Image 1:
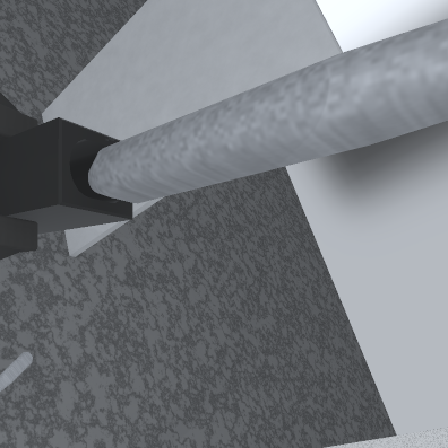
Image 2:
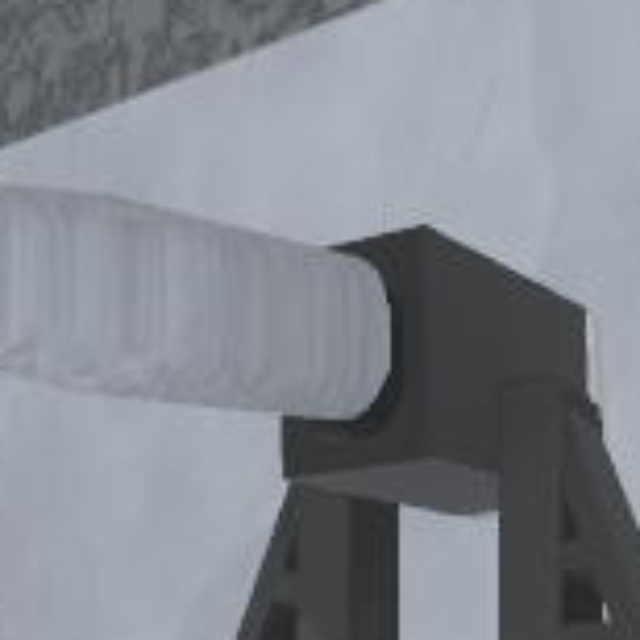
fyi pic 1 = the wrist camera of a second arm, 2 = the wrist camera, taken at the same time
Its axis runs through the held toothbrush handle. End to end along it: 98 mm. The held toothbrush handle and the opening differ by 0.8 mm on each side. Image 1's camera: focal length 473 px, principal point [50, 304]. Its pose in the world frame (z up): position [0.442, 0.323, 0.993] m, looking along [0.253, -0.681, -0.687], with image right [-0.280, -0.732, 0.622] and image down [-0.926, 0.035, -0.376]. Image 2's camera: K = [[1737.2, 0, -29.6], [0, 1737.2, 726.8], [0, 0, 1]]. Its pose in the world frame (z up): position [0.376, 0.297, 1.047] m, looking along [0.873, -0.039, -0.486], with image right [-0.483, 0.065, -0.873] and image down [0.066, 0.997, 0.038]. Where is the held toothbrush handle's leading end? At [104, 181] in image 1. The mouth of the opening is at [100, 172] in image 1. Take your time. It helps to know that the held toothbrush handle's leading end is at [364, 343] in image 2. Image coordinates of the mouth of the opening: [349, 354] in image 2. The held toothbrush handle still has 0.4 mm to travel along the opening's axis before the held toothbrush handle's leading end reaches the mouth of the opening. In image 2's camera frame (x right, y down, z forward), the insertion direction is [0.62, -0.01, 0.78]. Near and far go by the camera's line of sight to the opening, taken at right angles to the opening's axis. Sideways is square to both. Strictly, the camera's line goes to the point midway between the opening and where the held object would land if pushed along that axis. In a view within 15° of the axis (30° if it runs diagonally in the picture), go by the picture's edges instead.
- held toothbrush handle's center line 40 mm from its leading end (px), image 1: [404, 85]

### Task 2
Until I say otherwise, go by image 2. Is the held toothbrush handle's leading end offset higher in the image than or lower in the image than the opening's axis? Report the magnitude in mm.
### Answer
higher, 1.2 mm

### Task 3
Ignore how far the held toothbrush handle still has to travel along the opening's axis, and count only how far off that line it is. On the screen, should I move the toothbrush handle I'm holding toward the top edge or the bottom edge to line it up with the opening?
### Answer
bottom

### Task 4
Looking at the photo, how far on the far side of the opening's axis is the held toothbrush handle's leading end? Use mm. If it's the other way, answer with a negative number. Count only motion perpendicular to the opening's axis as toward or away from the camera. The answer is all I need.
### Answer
-1.2

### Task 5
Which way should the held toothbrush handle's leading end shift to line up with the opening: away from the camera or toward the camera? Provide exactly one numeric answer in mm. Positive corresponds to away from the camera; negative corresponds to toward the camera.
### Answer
1.2
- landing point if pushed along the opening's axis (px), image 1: [102, 182]
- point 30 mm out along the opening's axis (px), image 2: [141, 282]

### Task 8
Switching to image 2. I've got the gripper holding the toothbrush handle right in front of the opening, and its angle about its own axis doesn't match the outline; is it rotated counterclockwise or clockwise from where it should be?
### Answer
It's rotated 5° clockwise from where it should be.
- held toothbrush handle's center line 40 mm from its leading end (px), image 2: [53, 287]
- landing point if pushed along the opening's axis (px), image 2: [367, 344]

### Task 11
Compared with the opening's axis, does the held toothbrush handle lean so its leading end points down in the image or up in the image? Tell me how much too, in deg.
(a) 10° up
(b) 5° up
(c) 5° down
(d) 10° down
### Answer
b

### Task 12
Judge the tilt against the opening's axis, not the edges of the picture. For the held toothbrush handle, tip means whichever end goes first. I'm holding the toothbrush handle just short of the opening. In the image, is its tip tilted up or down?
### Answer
Up
